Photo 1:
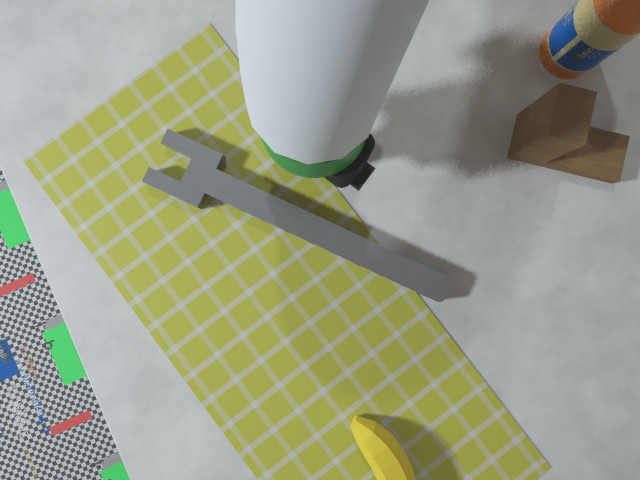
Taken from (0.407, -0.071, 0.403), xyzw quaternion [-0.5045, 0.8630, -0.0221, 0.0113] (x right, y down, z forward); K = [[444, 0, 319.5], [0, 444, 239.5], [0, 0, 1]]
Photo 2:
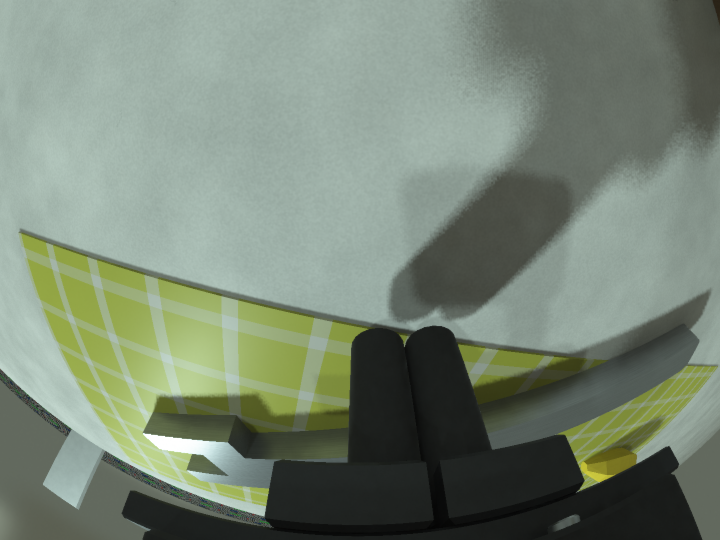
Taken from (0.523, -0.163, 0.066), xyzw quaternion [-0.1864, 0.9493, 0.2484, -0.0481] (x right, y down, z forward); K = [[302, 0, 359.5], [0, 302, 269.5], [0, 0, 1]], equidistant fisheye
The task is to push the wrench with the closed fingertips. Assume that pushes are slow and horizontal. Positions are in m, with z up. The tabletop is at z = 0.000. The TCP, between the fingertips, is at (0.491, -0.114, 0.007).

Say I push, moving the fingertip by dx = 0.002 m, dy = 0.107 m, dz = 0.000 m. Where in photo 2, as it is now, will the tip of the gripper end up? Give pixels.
(300, 477)

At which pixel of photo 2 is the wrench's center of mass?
(423, 444)

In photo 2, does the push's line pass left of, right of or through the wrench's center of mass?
Left of it

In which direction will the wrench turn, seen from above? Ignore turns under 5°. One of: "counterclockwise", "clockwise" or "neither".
counterclockwise
